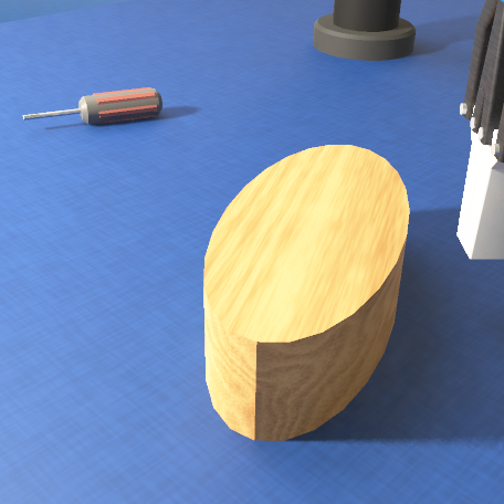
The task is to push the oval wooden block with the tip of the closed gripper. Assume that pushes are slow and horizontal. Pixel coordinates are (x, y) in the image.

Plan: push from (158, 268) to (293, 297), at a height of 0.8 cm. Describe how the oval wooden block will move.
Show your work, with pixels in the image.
In the image, it goes mostly right.
The center of mass is at (311, 265). Projected to the push's height, it's at (309, 290).
The push's line passes below the center of mass.
Pushing right, below the center of mass, turns it counterclockwise.
Answer: It slides, and turns counterclockwise by about 20° (seen from above).
